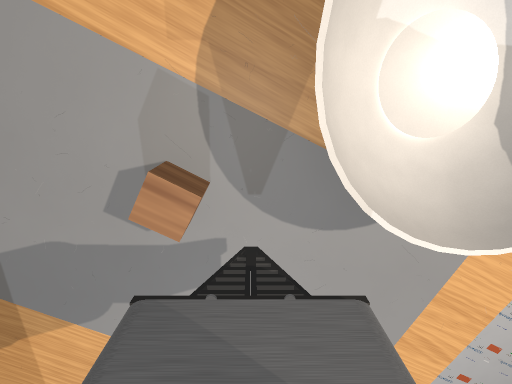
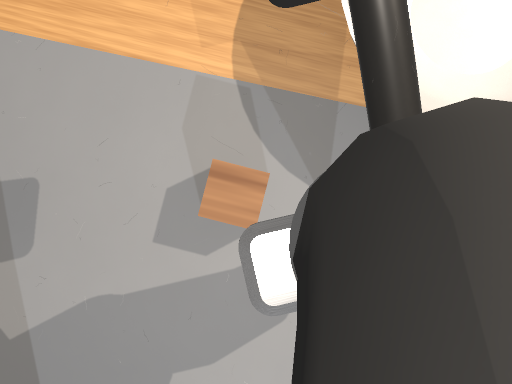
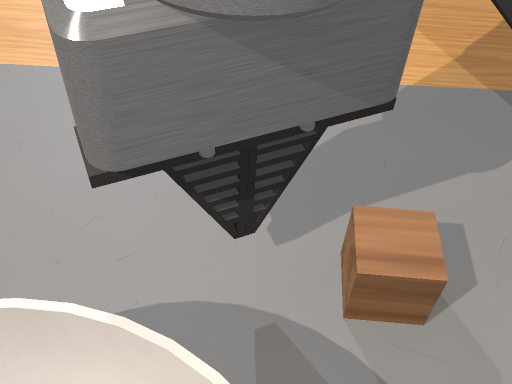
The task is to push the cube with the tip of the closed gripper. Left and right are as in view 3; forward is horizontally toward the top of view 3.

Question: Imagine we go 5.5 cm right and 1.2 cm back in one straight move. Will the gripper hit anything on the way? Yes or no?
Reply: Yes
